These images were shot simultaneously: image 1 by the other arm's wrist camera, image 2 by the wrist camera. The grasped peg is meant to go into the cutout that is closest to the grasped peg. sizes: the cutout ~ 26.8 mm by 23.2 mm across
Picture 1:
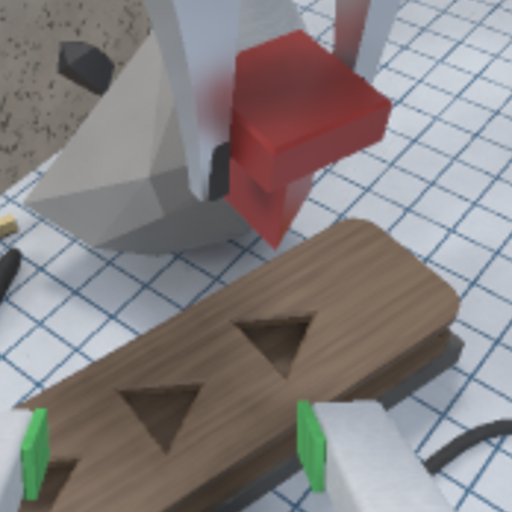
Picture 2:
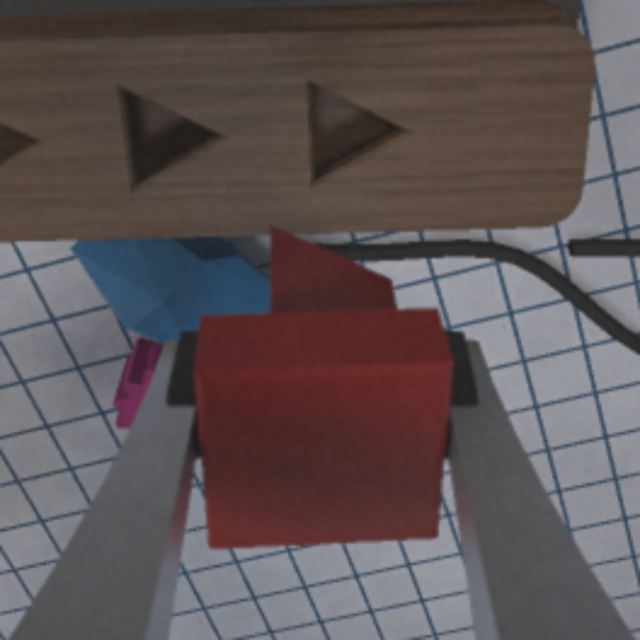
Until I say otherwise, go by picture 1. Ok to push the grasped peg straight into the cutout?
No. Swing the grasped peg's back end 4 deg to the left, pivoting on its tip. Move the grasped peg 5.5 mm to the right and 4.8 mm away from the viewer. Then push it straight in.
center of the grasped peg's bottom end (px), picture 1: x=268, y=211
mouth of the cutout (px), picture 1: x=277, y=335
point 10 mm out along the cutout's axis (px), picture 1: x=279, y=316
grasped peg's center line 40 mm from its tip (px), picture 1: x=288, y=86
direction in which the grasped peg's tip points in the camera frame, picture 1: [-0.01, 0.63, 0.77]
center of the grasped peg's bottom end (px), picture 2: x=311, y=281
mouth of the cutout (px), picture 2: x=344, y=134
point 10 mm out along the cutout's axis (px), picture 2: x=345, y=153
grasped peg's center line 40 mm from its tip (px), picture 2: x=324, y=461
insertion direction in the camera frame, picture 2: [0.00, -0.39, 0.92]
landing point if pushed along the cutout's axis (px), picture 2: x=314, y=134
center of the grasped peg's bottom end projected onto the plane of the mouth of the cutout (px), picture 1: x=259, y=346
